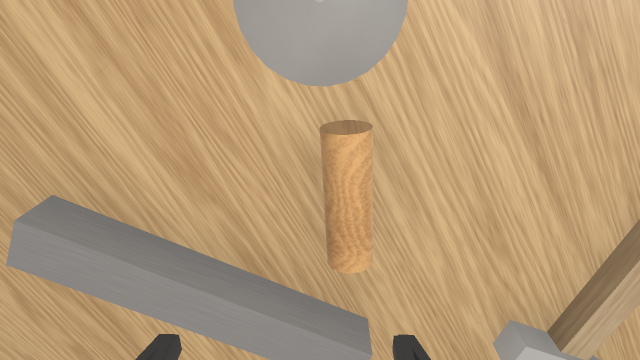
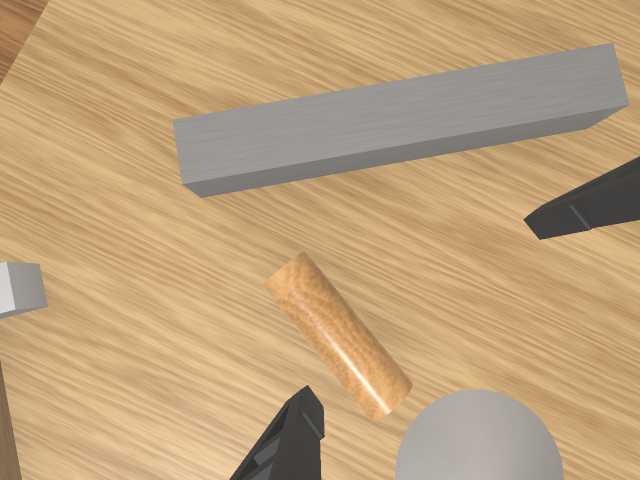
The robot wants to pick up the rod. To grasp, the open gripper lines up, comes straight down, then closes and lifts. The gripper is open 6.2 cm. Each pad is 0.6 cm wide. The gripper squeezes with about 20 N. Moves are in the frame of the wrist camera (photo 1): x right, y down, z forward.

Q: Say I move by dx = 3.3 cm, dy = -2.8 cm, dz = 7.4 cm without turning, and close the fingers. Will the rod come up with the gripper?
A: No.

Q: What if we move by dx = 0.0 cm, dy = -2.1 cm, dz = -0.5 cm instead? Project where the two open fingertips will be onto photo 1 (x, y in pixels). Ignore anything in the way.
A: (174, 273) and (396, 273)

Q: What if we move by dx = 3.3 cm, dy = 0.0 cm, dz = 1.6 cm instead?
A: (295, 322) and (483, 322)

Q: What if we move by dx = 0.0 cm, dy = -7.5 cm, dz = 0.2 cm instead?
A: (183, 88) and (391, 86)

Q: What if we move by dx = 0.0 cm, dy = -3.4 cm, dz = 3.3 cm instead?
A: (212, 214) and (376, 214)

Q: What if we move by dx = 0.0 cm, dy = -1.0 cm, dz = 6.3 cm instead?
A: (230, 261) and (366, 261)

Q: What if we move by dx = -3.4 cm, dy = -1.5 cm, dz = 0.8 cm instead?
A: (82, 284) and (280, 285)
